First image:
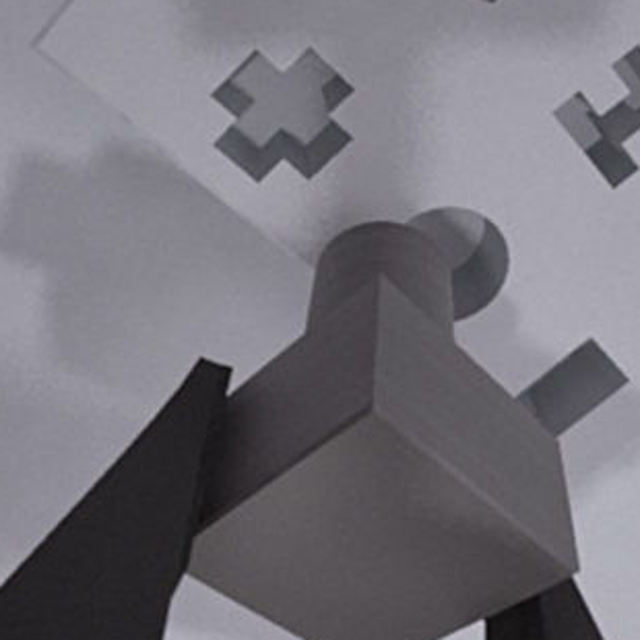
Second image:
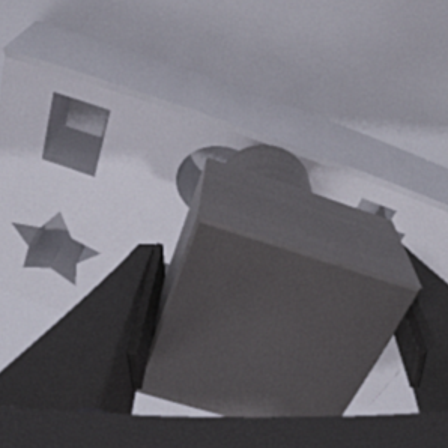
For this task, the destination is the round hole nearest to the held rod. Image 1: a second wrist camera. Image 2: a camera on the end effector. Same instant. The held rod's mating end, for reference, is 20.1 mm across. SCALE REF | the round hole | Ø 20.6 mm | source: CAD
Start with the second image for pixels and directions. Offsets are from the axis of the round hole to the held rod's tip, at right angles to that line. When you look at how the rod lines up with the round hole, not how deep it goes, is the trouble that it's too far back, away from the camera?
No
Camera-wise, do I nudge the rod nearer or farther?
farther
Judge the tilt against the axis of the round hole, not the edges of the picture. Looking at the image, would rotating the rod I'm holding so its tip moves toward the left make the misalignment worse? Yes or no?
Yes
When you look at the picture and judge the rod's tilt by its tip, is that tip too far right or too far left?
The tip is too far left.
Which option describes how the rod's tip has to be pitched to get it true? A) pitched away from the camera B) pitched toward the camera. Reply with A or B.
B
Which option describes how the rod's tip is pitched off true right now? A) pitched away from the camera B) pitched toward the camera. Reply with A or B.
A
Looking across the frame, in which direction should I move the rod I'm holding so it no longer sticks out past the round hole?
To the left.
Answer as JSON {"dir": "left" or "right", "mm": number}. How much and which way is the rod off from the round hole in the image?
{"dir": "right", "mm": 9.3}
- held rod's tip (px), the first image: (382, 280)
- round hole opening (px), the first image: (445, 267)
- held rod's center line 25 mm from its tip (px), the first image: (376, 389)
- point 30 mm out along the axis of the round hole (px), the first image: (492, 369)
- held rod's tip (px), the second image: (263, 188)
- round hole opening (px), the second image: (220, 185)
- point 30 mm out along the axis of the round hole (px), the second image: (198, 274)
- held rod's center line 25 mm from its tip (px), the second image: (266, 246)
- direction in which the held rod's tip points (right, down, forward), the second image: [0.01, -0.48, 0.88]
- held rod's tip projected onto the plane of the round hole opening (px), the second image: (265, 173)
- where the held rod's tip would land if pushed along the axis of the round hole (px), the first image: (377, 263)
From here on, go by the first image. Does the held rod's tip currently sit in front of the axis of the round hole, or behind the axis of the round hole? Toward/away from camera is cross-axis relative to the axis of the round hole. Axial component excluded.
in front
